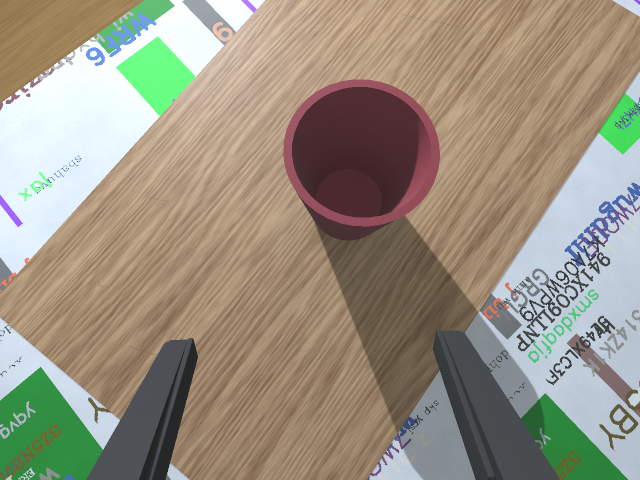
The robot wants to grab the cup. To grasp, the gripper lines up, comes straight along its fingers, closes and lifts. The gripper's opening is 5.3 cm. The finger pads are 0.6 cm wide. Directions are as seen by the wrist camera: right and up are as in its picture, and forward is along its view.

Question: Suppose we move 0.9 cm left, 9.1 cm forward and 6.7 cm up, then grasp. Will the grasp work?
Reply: Yes

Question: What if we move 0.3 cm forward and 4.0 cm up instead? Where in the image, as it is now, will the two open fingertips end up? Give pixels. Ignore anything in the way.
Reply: (199, 170) and (430, 163)

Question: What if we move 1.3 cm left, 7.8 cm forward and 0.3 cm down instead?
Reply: (219, 306) and (351, 302)

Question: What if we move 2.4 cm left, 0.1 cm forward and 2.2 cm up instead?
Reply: (91, 249) and (328, 241)

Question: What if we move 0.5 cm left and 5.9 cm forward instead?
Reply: (230, 306) and (377, 301)

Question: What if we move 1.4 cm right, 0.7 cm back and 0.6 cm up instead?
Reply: (257, 326) and (511, 318)

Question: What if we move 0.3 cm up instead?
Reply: (196, 333) and (434, 325)

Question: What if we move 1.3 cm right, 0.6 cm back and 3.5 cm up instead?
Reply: (248, 185) and (502, 178)
